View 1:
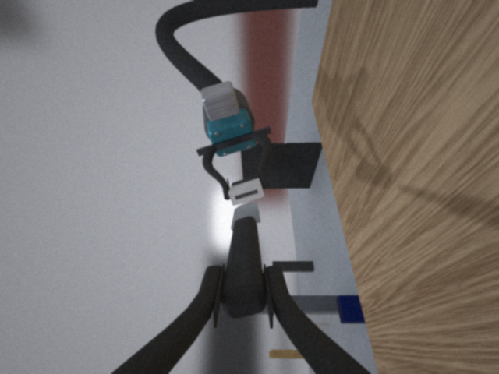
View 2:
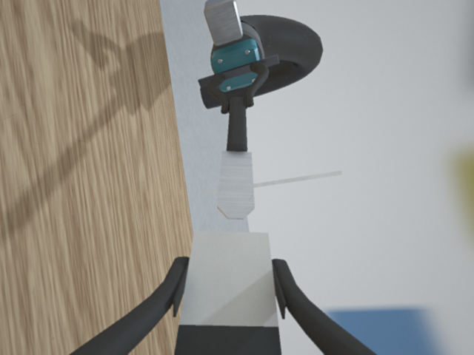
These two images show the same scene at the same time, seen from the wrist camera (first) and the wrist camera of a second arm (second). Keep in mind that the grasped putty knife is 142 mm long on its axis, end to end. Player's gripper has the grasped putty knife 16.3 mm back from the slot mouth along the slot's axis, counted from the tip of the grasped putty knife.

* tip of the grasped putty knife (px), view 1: (246, 204)
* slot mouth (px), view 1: (246, 194)
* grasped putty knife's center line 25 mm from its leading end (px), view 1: (245, 211)
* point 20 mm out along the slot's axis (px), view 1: (246, 199)
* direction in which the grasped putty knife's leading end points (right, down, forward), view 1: [0.00, -0.18, 0.98]
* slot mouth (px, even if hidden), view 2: (231, 240)
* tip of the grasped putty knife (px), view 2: (235, 218)
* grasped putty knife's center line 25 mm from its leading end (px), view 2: (236, 185)
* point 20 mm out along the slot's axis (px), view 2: (232, 207)
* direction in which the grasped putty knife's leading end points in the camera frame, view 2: [-0.02, 0.69, -0.73]
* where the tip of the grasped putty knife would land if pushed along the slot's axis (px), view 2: (235, 246)
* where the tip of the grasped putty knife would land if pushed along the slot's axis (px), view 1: (246, 200)
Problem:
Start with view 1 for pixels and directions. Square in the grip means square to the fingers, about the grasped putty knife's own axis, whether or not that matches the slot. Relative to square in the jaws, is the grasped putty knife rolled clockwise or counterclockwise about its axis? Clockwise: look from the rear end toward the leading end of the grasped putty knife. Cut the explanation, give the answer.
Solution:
counterclockwise
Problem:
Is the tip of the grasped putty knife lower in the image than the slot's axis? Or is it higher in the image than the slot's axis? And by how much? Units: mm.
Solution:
6 mm lower
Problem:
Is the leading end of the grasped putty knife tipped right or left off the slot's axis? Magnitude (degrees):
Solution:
0 degrees
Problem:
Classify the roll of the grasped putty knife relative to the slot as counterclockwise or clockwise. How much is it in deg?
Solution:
0 degrees
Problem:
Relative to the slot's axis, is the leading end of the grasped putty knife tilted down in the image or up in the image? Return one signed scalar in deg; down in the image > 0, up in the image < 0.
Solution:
0
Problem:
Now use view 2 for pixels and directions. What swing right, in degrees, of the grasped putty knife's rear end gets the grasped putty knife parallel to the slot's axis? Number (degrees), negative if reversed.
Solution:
0
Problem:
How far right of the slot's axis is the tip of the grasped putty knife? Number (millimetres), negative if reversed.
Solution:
2
